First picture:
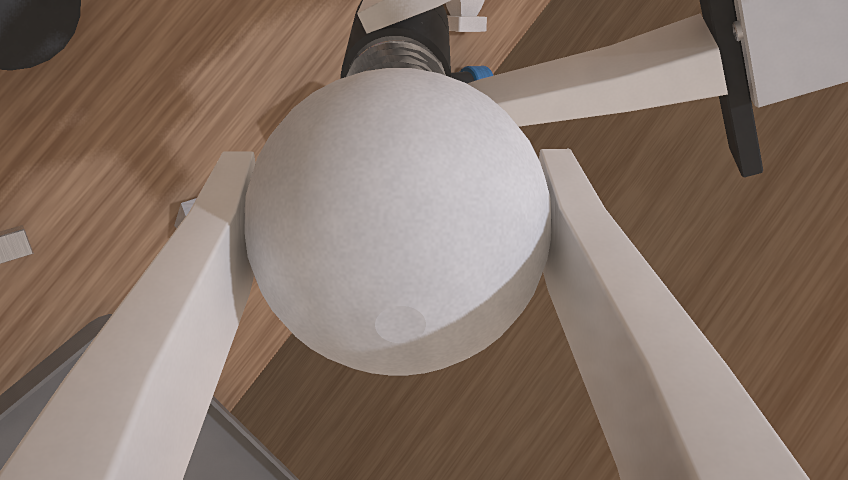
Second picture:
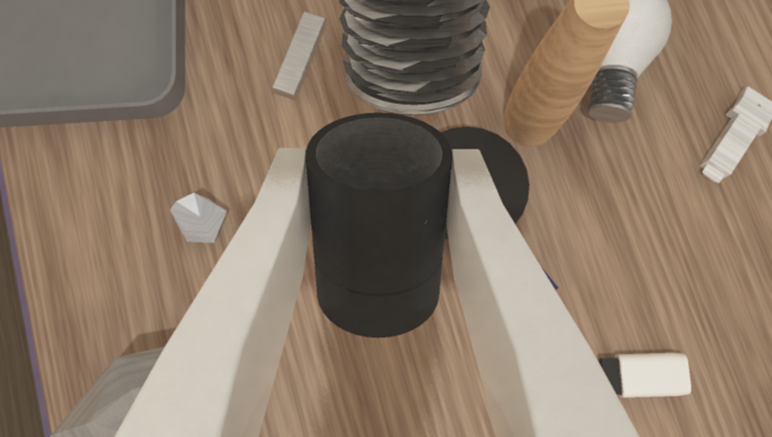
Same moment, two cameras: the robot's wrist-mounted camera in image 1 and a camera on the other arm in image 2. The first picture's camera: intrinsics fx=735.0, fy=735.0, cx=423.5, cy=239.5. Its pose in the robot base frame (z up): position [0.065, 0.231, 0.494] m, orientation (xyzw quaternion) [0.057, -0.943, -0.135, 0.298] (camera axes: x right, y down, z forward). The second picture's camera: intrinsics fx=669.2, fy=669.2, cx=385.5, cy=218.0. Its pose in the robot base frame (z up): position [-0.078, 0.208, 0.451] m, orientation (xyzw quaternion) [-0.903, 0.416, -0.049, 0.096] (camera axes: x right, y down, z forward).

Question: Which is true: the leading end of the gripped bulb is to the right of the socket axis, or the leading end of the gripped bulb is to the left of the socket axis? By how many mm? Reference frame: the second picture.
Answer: Right, 6.3 mm

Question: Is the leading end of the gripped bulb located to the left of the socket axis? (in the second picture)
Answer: No

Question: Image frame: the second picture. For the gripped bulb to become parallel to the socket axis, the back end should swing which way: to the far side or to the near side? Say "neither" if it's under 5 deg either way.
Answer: neither

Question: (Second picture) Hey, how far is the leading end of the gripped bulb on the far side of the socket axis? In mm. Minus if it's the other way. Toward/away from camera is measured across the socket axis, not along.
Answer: -3.7
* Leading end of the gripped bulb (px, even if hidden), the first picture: (396, 87)
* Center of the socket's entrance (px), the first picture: (395, 82)
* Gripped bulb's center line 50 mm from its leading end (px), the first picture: (398, 196)
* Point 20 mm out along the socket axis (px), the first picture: (392, 114)
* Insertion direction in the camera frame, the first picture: [0.01, -0.59, 0.81]
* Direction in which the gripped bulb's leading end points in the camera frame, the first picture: [-0.04, -0.59, 0.80]
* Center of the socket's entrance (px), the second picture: (379, 151)
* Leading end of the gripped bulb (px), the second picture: (412, 79)
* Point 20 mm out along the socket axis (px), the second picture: (379, 65)
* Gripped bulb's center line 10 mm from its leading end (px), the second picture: (413, 29)
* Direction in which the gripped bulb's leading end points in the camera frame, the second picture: [0.01, 0.73, 0.68]
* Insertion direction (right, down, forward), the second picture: [-0.01, 0.76, 0.65]
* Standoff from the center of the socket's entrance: 19.2 mm
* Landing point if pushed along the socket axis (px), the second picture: (409, 162)
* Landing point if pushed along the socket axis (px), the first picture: (399, 57)

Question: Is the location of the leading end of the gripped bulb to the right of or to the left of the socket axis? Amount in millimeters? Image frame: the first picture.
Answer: Right, 0.4 mm
